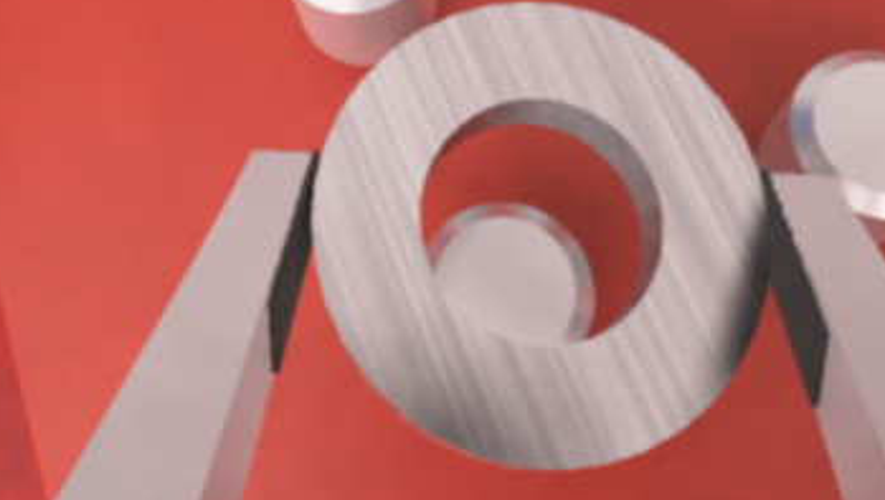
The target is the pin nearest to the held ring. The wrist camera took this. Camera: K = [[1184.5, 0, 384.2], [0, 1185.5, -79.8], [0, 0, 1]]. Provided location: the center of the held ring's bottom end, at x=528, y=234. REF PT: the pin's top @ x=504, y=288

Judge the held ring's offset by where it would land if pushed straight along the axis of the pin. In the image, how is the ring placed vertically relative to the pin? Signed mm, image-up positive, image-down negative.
+3.1 mm
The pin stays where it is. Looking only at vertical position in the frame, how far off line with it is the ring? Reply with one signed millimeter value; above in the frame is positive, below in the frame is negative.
+3.1 mm
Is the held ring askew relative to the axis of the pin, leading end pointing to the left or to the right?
Left
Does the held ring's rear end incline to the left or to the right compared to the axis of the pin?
Right
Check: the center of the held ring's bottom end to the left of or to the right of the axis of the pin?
Right
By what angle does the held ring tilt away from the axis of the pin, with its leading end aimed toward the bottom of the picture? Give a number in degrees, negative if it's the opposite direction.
-1
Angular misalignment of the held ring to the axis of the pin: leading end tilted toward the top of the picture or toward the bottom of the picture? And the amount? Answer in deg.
Up, 1°
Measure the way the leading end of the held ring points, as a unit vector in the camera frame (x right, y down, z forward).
[-0.02, 0.42, 0.91]
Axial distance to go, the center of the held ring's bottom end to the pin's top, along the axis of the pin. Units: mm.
Can't tell exactly when looking along the axis: probably 5 to 19 mm. A side view would help.
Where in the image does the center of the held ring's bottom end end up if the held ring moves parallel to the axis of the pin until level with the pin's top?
x=525, y=256
